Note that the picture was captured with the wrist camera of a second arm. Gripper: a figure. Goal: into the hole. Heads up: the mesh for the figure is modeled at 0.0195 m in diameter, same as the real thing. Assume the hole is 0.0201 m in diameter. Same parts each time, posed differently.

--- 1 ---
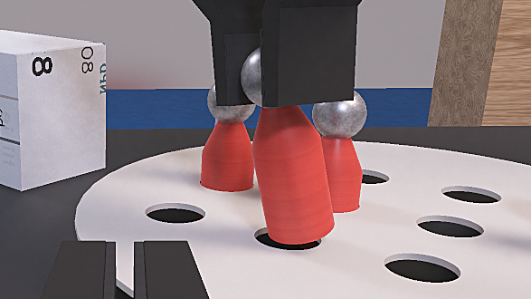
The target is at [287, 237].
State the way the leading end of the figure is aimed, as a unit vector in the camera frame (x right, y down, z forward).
[0.25, 0.89, 0.38]

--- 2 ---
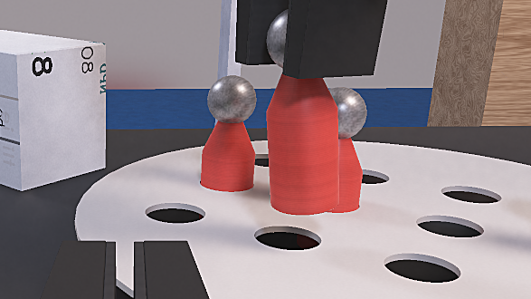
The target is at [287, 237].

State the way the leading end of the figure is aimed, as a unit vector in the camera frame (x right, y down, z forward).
[0.11, 0.94, 0.33]

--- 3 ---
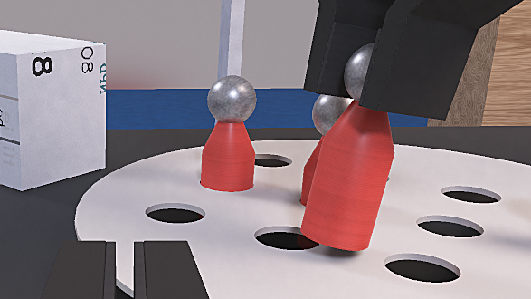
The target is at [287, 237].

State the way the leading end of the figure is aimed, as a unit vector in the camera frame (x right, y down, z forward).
[-0.18, 0.95, 0.26]

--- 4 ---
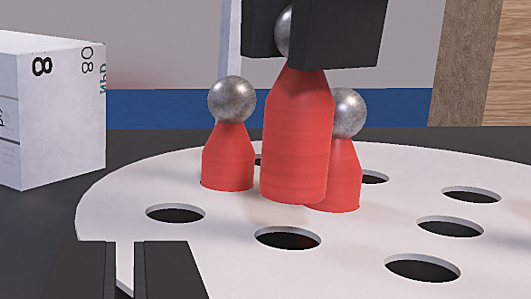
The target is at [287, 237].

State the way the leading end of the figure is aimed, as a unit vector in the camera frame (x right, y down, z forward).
[-0.01, 0.94, 0.33]

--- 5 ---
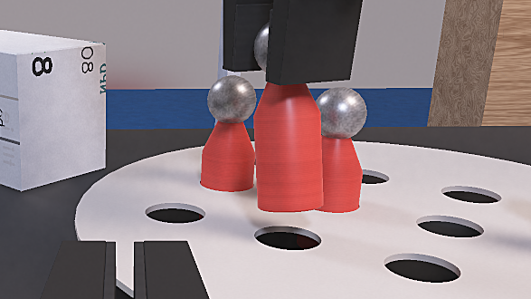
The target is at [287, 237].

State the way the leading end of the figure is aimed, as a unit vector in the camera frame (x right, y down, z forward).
[0.07, 0.99, 0.16]

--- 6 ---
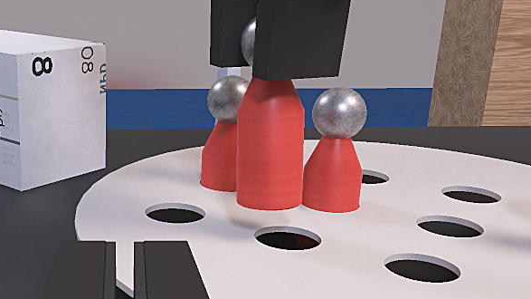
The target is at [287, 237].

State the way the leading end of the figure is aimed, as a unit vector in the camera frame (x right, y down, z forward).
[0.03, 0.97, 0.25]

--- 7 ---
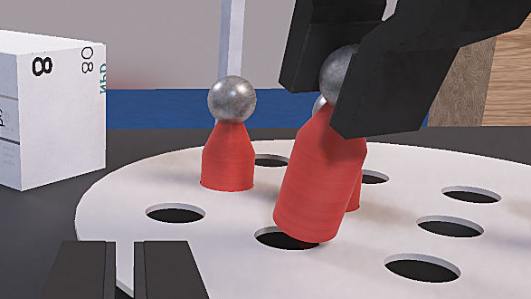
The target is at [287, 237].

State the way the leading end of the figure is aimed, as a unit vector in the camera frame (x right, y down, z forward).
[-0.13, 0.80, 0.58]

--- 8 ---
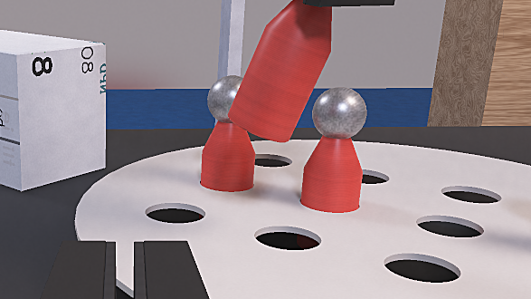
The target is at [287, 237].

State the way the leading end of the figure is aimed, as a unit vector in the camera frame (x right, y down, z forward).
[-0.34, 0.86, 0.37]
